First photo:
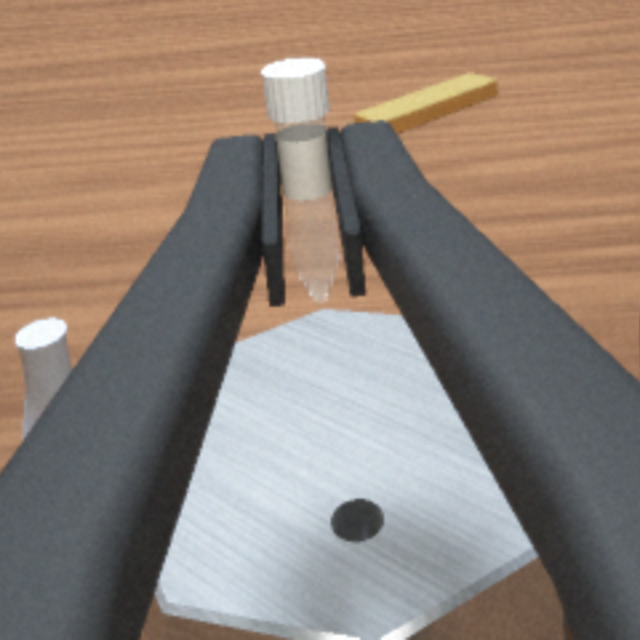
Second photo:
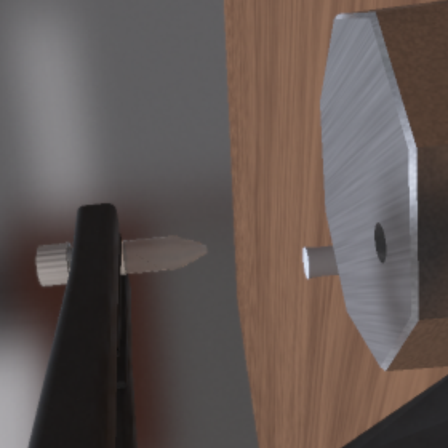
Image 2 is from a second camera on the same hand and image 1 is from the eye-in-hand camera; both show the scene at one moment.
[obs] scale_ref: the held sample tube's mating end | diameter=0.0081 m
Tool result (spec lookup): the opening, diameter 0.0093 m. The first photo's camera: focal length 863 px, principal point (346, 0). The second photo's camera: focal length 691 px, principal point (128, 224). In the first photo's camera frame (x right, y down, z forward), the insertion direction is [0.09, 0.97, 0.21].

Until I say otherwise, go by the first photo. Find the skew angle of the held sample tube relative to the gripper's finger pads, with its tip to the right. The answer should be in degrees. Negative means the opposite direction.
1

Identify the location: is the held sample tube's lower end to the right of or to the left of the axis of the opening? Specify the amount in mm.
Left, 2.4 mm

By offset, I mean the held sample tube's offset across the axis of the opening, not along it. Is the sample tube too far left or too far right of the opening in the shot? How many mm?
Left, 2.4 mm

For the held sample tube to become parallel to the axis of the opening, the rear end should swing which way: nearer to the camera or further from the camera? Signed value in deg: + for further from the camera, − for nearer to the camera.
-1

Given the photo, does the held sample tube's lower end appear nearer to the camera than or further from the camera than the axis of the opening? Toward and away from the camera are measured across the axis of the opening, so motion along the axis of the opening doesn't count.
Further

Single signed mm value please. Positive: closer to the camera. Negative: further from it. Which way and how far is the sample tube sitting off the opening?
-6.1
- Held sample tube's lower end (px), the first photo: (320, 299)
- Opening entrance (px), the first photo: (357, 519)
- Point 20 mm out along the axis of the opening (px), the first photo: (347, 418)
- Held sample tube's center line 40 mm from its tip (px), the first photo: (293, 73)
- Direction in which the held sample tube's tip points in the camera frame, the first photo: [0.10, 0.97, 0.20]
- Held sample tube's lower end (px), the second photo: (206, 249)
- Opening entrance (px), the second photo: (380, 242)
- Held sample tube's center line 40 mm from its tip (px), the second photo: (44, 265)
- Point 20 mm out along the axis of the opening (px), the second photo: (290, 251)
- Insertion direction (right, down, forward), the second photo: [0.99, -0.10, -0.10]
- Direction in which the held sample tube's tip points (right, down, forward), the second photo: [0.99, -0.10, -0.11]
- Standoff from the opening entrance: 38.9 mm
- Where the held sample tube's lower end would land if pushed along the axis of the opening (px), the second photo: (372, 232)
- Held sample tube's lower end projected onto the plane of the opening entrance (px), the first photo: (341, 494)
